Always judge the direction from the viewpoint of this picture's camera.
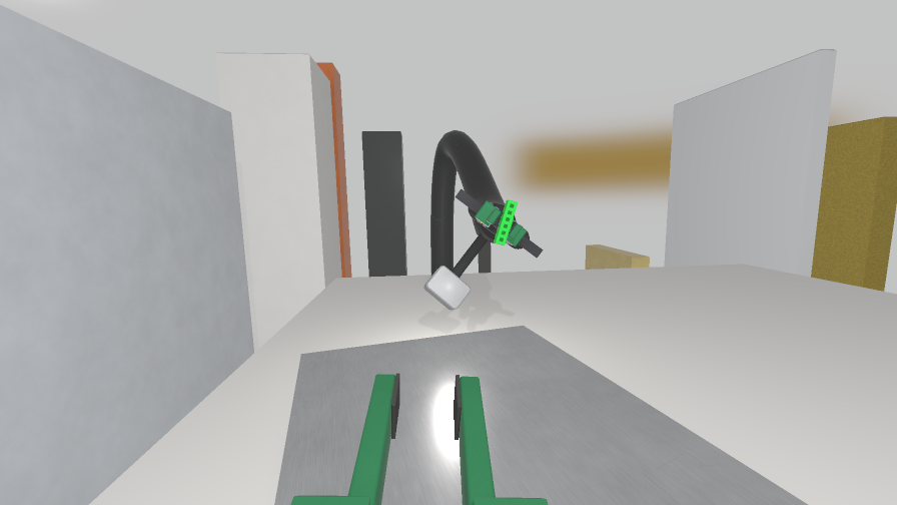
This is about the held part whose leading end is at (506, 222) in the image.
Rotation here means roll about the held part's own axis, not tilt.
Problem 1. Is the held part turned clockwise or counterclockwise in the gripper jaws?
Counterclockwise
